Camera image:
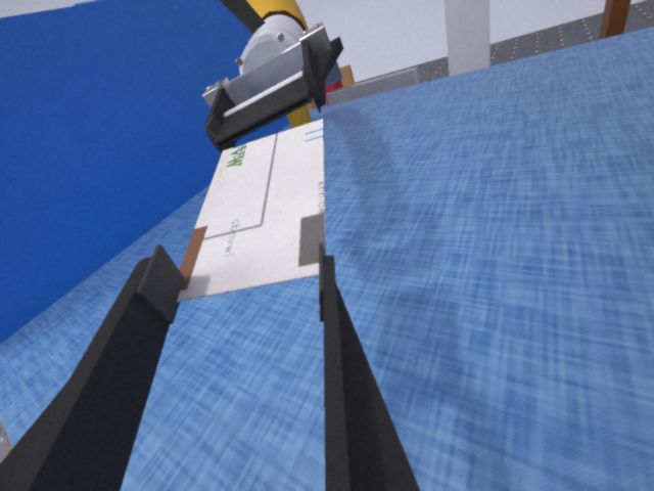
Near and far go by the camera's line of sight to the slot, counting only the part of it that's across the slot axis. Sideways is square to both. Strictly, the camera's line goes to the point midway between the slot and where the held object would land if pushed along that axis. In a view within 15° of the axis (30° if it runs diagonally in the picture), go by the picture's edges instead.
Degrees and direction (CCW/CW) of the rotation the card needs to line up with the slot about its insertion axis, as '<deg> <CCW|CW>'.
6 CCW

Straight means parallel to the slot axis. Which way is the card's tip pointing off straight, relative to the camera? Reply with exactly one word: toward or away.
toward

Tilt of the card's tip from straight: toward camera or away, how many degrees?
Toward, 7°

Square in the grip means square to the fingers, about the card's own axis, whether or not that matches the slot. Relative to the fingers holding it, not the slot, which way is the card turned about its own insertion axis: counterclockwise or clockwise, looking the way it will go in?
Counterclockwise

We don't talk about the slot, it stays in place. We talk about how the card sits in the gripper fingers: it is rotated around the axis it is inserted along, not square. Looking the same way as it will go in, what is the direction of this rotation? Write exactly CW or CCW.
CCW

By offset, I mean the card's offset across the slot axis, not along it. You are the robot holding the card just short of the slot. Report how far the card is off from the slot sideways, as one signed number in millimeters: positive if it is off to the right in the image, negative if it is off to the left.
+6.3 mm

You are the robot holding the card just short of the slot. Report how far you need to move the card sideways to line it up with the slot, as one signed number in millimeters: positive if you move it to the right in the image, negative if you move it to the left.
-6.3 mm
